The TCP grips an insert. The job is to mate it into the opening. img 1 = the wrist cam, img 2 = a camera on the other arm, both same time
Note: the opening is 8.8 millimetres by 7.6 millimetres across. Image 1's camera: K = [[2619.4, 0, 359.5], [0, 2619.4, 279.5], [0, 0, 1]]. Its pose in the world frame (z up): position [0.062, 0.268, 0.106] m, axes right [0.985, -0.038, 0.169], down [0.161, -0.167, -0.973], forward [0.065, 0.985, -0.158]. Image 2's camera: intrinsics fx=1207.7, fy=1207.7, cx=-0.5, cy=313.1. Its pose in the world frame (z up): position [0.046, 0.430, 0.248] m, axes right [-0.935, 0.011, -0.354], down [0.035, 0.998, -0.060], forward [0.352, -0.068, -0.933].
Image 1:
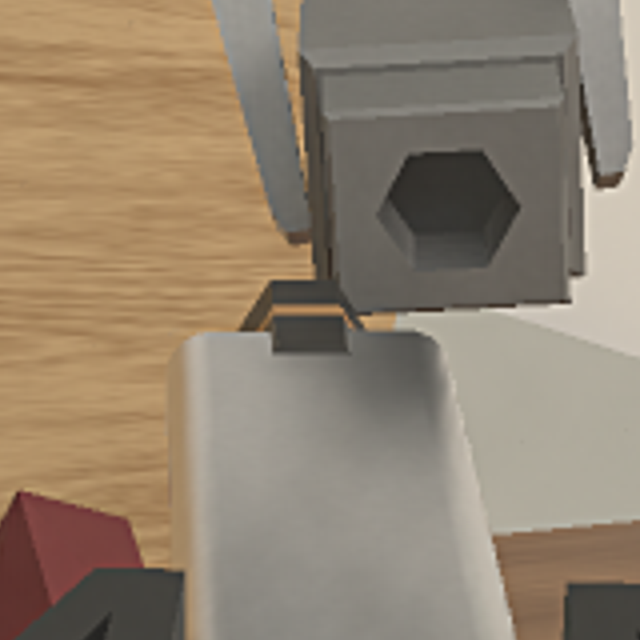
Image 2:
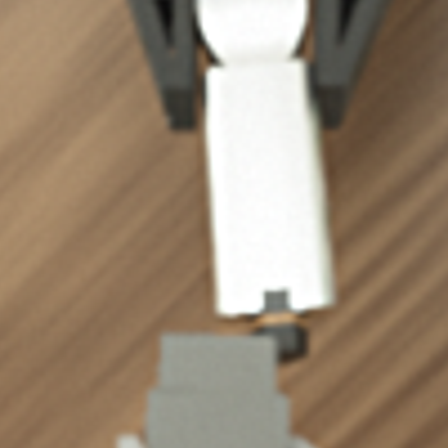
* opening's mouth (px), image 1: (448, 211)
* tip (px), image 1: (301, 328)
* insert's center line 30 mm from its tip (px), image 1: (336, 586)
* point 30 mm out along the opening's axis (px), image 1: (467, 420)
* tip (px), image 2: (280, 357)
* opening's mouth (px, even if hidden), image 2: (215, 346)
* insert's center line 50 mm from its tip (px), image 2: (254, 45)
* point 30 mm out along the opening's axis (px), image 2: (218, 140)
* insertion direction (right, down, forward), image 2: [-0.06, 0.96, -0.27]
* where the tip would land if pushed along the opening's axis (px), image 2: (280, 361)
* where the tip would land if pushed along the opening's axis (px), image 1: (301, 325)

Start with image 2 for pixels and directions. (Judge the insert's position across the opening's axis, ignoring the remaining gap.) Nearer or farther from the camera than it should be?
farther

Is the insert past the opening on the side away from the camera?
Yes

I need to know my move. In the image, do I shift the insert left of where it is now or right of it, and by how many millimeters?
Left of it, 8.8 mm

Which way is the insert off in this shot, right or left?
It's off to the right.

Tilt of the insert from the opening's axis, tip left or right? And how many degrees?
right, 5°

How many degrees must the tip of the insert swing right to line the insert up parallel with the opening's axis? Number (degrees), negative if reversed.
-5

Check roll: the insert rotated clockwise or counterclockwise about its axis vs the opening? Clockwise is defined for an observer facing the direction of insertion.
clockwise

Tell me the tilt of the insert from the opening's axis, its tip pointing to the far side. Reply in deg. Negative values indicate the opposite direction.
-3

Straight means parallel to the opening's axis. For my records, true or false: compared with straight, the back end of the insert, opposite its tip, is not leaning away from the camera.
False
